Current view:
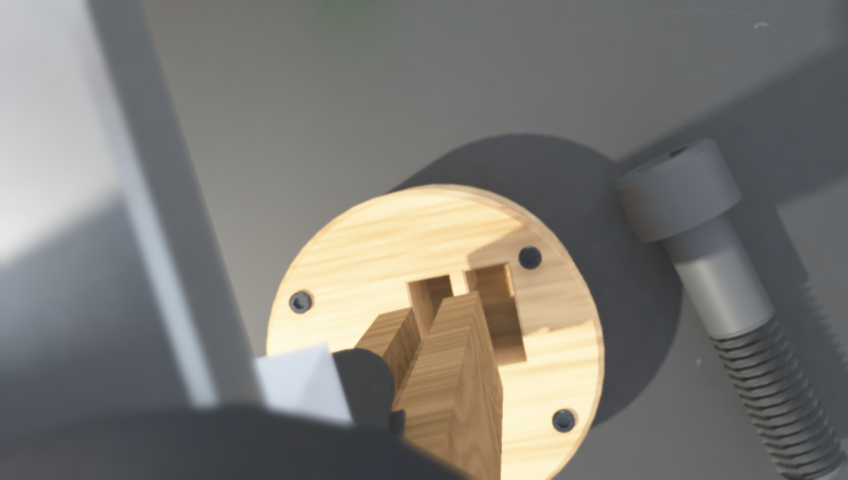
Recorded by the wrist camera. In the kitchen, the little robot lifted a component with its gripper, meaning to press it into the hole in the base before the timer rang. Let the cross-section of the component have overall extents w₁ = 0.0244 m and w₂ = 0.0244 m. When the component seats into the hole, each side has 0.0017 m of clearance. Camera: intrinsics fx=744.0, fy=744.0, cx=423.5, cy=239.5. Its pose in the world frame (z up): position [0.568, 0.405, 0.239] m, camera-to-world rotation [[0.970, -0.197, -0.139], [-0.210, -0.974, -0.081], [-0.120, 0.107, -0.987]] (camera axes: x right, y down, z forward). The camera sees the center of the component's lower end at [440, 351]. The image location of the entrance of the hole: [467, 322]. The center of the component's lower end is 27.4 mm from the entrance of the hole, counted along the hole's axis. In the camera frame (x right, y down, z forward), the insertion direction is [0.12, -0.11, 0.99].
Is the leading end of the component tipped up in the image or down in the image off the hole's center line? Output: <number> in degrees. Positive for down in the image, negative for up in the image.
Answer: -1

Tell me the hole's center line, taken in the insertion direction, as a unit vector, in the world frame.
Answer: [0.00, 0.00, -1.00]

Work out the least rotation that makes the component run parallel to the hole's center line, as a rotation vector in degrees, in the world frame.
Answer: [-1, 0, 0]

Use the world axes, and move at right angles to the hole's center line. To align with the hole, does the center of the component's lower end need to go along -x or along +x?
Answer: +x

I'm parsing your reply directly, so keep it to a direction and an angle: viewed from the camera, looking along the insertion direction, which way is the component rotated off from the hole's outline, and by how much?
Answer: counterclockwise 3°

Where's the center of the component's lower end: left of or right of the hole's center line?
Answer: Left

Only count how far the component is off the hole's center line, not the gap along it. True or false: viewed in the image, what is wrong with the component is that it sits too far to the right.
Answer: False

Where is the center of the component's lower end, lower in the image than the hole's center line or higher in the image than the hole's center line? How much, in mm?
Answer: Lower, 1 mm

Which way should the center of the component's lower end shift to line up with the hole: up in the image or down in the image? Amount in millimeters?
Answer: Up, 1 mm
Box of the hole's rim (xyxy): [409, 265, 525, 377]
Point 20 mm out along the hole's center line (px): [462, 339]
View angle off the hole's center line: 13°
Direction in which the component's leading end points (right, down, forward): [0.11, -0.13, 0.98]
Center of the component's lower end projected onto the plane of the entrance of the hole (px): [450, 325]
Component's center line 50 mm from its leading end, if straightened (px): [412, 425]
